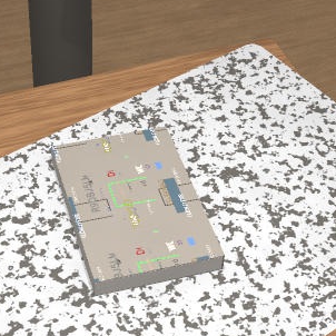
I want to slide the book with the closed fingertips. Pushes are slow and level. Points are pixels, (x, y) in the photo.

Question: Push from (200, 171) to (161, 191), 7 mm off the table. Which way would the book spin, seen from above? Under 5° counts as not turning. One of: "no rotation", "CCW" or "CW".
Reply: no rotation
